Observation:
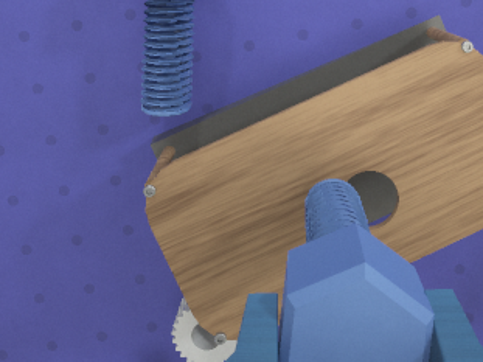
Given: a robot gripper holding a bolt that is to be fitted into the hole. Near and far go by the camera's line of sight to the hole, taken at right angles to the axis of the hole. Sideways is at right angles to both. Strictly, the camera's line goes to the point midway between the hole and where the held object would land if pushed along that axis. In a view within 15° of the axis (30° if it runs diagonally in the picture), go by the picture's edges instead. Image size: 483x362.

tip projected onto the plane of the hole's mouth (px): (331, 201)
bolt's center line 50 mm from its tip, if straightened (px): (364, 312)
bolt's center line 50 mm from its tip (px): (348, 302)

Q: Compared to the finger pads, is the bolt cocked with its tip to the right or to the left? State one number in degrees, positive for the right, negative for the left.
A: 2
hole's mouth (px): (369, 200)
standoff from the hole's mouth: 2.7 mm
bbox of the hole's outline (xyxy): [338, 170, 398, 229]
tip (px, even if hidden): (333, 205)
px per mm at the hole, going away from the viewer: 2.7

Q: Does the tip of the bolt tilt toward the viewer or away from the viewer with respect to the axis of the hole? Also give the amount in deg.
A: away, 4°

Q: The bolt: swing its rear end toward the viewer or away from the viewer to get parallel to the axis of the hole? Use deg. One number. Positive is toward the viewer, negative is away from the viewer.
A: -4
